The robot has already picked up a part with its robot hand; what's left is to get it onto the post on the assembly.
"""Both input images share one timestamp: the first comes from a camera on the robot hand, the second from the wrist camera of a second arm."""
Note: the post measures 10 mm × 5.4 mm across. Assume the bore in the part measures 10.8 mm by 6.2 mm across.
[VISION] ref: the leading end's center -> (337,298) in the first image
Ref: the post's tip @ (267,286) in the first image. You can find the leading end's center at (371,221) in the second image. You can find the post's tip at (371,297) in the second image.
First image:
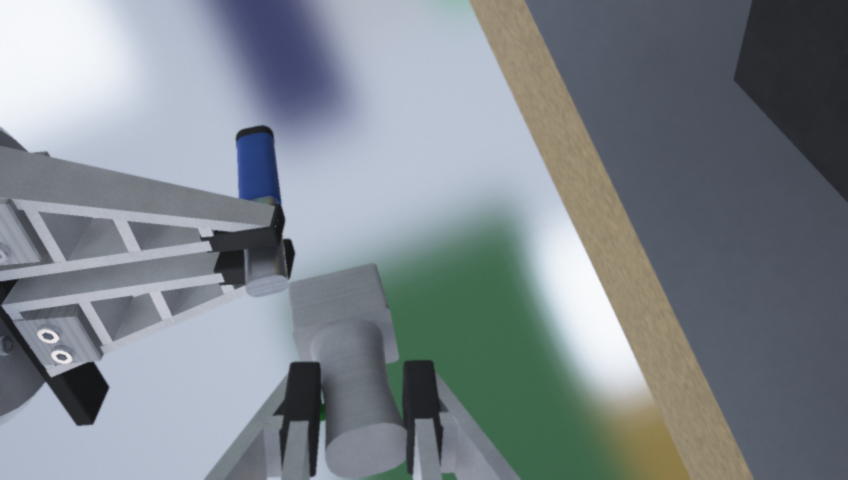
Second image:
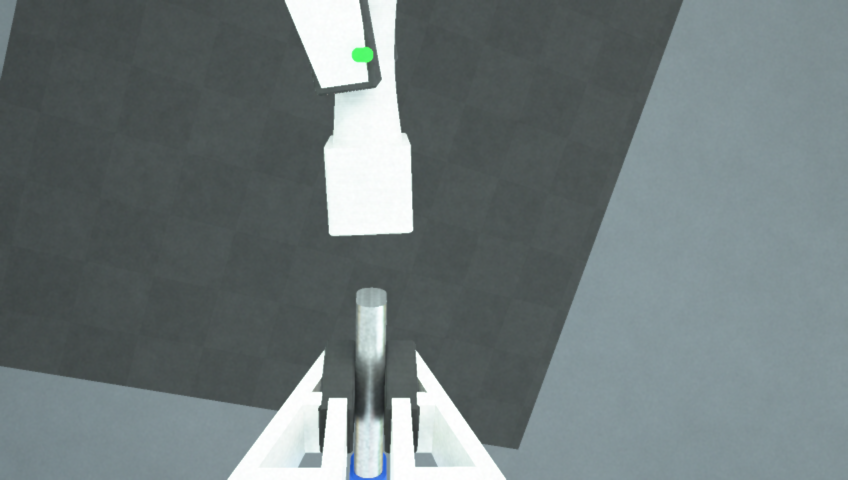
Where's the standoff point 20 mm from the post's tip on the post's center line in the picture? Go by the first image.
(272,347)

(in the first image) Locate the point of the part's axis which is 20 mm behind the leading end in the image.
(350,359)

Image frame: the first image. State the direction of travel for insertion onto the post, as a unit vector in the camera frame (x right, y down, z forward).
[-0.23, -0.59, 0.77]

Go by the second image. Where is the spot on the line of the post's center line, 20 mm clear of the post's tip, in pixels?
(373,186)

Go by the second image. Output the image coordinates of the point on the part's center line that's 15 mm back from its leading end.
(368,145)

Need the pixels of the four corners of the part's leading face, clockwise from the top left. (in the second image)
(335,211), (408,208), (413,233), (328,236)

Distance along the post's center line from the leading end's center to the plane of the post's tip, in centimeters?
1.00 cm

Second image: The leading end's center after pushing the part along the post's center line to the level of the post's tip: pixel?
(370,269)

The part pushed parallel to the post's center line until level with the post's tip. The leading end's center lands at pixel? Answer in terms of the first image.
(332,270)

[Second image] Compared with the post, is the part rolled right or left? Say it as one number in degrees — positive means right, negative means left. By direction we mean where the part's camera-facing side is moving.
0

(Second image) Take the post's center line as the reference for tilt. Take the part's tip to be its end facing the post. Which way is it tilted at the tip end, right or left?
right

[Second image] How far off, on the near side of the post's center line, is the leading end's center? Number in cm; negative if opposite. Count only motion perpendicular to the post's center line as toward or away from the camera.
-1.55

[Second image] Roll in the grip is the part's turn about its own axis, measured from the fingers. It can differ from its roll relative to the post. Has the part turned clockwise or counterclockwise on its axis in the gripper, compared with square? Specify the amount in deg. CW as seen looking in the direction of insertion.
10° counterclockwise
